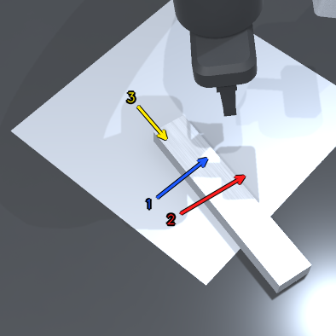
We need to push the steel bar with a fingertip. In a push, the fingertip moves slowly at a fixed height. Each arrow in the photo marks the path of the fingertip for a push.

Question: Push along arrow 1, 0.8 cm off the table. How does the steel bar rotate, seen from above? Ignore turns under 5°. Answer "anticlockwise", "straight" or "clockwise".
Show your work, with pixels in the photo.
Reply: The push goes from (157, 197) to (206, 159).
In the photo, it goes mostly right.
The center of mass is at (227, 199).
The push's line passes above the center of mass.
Pushing right, above the center of mass, turns it clockwise.
Answer: clockwise
